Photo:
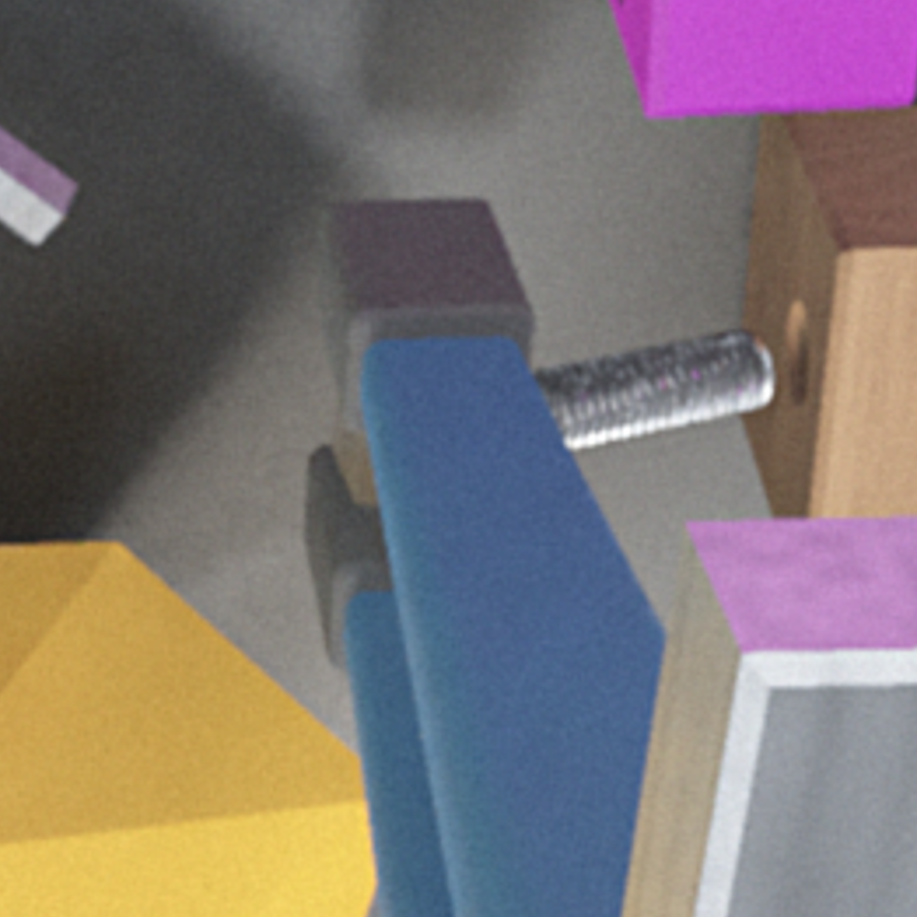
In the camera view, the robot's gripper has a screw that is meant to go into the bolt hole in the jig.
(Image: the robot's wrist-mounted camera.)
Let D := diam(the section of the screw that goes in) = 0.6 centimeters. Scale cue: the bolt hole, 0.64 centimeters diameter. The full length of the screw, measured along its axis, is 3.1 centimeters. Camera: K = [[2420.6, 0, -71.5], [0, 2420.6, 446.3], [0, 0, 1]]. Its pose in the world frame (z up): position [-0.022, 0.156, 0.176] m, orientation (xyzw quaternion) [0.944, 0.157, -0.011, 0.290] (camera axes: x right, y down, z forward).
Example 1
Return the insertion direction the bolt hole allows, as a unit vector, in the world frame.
[0.92, 0.39, 0.00]

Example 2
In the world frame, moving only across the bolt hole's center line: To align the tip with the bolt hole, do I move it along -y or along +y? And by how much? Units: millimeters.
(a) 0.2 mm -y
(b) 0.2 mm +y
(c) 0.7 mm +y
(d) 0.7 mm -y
c

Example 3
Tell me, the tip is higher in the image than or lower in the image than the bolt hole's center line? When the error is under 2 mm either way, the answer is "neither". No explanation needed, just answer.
neither

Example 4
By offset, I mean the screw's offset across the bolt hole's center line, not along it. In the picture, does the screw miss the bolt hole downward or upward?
It misses downward in the picture.

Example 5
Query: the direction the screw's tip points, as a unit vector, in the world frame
[0.86, 0.25, -0.44]

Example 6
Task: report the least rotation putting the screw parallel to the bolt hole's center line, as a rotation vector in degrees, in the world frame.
[10, -24, 6]

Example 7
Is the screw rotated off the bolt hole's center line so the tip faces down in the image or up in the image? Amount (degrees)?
8.4° up

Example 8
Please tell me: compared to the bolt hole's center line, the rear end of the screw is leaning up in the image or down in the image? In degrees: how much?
8.4° down

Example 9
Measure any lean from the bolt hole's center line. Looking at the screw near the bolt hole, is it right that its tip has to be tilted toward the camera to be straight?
Yes

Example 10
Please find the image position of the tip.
(749, 368)

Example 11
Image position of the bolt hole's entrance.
(797, 354)

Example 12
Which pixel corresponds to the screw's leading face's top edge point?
(743, 328)

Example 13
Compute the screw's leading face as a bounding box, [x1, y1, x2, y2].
[723, 329, 775, 407]

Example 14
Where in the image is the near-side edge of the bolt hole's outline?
(807, 353)

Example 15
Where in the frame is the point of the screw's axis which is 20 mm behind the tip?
(506, 417)

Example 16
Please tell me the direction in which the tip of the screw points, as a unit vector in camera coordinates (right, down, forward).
[0.94, -0.18, 0.29]

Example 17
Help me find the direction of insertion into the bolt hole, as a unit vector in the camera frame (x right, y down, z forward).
[0.99, -0.02, -0.15]

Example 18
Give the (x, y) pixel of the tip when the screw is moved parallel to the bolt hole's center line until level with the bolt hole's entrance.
(798, 367)
